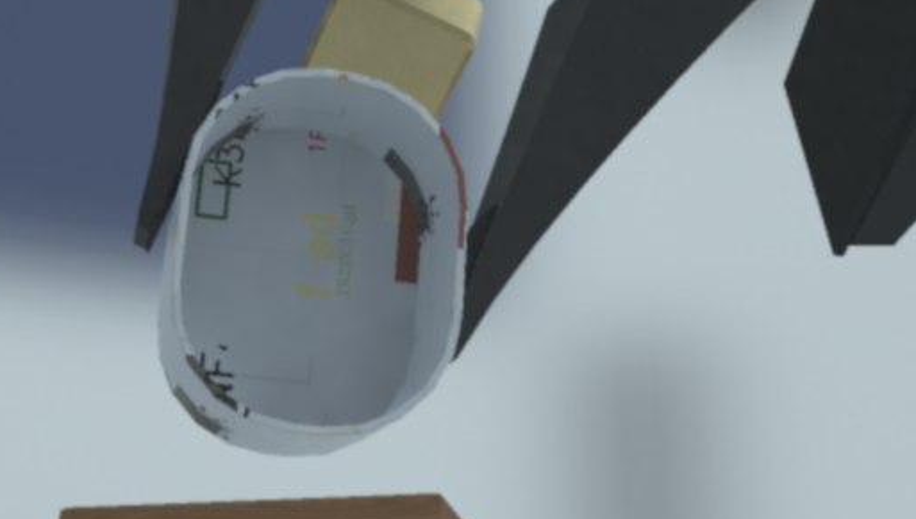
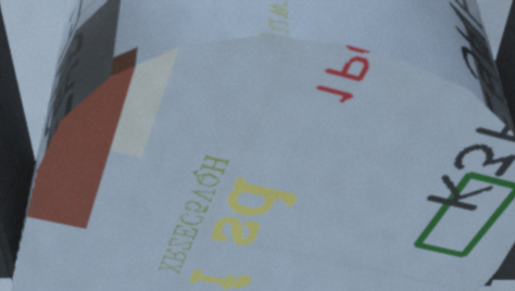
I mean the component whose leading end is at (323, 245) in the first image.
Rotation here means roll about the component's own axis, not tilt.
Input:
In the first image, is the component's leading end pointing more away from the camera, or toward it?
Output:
toward
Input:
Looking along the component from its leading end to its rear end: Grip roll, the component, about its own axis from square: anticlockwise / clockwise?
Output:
anticlockwise
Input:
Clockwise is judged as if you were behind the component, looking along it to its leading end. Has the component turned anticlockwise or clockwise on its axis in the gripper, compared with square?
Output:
clockwise
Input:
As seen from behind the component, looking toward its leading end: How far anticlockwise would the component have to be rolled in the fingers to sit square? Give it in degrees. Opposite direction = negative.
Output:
18
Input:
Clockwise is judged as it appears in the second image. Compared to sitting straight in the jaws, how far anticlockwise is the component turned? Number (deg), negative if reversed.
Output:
-18
